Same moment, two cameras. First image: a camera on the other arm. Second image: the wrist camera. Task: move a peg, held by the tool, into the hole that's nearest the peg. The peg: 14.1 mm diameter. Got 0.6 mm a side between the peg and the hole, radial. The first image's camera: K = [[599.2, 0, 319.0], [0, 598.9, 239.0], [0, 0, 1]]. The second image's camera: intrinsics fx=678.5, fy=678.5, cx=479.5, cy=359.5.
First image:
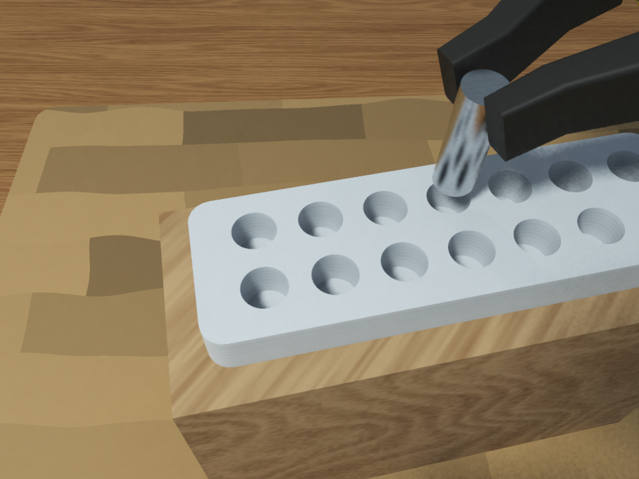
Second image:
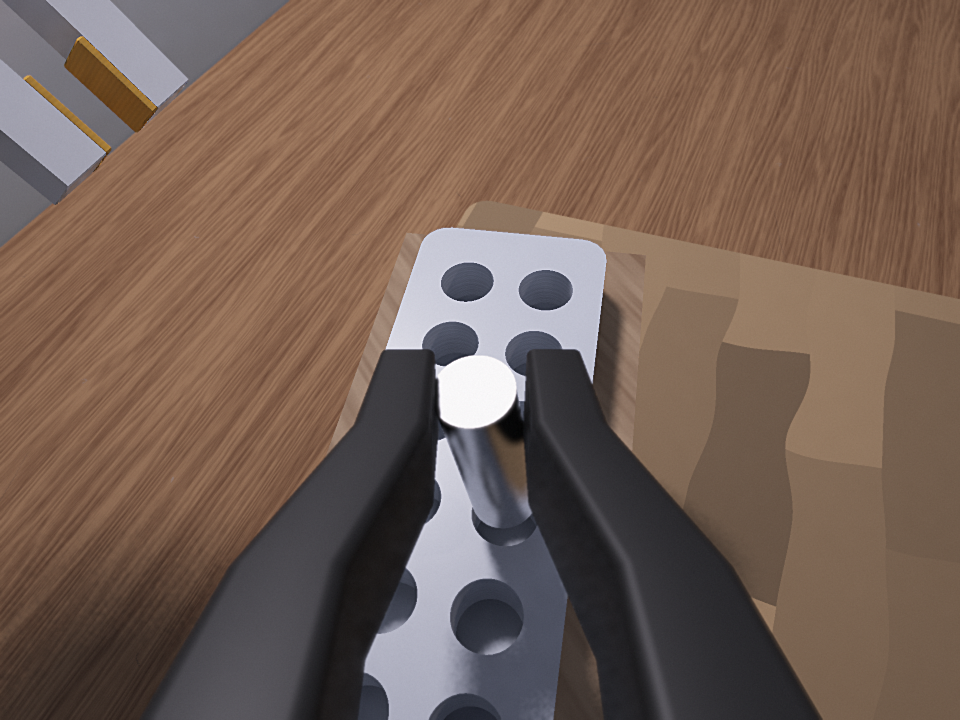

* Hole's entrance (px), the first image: (448, 197)
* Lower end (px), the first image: (453, 179)
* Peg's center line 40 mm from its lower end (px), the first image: (484, 92)
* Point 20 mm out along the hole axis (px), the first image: (458, 156)
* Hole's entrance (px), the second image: (505, 513)
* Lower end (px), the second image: (504, 496)
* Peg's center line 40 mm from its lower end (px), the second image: (474, 396)
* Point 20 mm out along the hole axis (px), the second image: (502, 473)
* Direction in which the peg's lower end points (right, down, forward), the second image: [0.15, 0.58, 0.80]
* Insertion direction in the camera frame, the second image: [0.06, 0.59, 0.81]
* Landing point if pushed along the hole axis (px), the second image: (505, 513)
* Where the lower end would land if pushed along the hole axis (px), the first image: (448, 196)
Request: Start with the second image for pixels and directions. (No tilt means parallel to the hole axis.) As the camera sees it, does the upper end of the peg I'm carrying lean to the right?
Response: No
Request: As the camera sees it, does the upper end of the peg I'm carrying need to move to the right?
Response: Yes
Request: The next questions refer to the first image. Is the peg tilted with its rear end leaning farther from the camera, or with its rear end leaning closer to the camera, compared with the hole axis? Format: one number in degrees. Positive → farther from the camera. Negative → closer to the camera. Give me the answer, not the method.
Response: -4
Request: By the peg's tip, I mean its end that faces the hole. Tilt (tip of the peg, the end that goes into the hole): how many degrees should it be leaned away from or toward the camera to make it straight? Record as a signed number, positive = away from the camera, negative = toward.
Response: -4°
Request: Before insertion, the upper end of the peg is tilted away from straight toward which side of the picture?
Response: Right
